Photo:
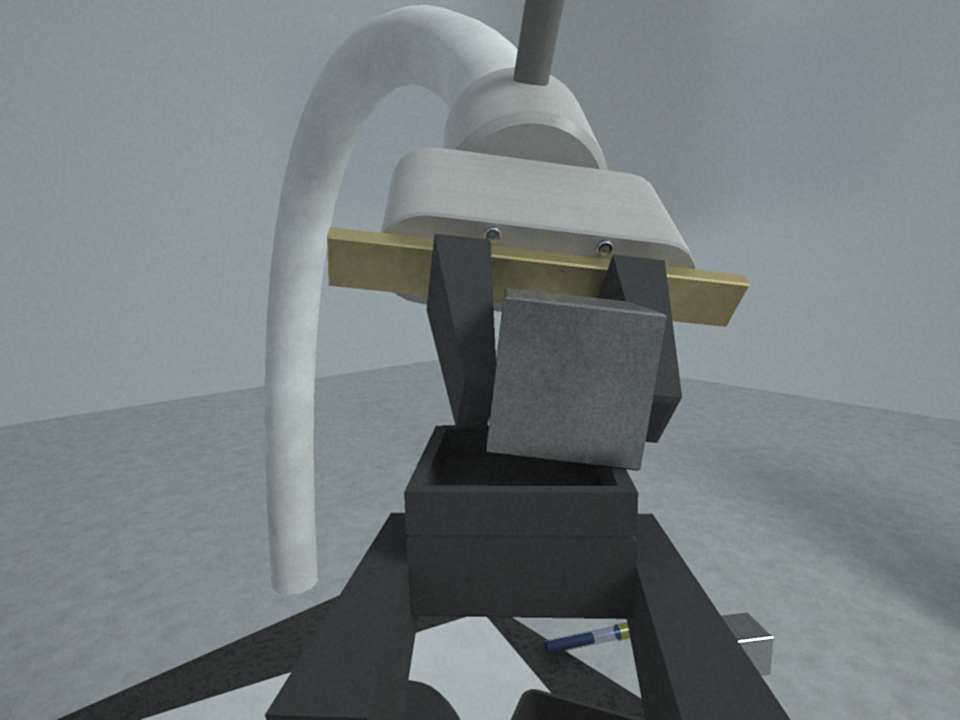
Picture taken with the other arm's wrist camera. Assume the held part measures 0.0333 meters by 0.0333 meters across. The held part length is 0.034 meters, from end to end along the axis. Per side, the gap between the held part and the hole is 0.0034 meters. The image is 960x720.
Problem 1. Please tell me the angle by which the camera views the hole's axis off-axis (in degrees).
71 degrees
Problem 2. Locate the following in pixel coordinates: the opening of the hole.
[518, 452]
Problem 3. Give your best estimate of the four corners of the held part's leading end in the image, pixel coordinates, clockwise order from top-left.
[491, 413], [609, 427], [637, 470], [488, 453]
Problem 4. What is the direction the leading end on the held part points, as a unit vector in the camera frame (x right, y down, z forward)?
[-0.11, 0.98, 0.18]
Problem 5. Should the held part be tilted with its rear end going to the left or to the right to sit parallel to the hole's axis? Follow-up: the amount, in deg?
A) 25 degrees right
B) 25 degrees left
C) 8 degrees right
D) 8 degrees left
D
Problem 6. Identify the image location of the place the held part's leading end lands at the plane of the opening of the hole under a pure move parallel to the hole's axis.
[555, 447]
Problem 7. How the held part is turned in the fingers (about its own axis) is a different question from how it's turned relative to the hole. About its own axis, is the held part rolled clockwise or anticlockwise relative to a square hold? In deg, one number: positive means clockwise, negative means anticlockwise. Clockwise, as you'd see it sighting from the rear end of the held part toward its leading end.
8
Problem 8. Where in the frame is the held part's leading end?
[555, 438]
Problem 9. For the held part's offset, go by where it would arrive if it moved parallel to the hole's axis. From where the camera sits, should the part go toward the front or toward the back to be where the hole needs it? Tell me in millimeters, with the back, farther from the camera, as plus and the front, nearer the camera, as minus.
-3.9 mm
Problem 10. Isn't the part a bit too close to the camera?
No
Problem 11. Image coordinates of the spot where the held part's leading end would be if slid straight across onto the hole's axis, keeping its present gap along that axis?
[518, 443]
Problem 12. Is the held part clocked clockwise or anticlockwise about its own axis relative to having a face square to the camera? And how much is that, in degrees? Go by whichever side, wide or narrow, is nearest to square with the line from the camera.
Anticlockwise, 8 degrees
